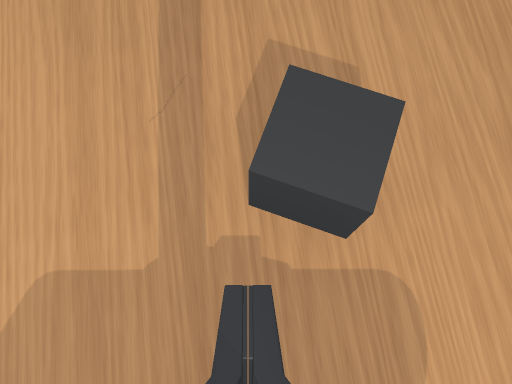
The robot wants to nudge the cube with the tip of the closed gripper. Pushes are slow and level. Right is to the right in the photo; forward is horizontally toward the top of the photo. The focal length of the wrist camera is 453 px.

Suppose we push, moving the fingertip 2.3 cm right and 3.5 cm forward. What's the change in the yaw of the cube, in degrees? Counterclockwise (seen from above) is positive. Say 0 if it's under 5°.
21
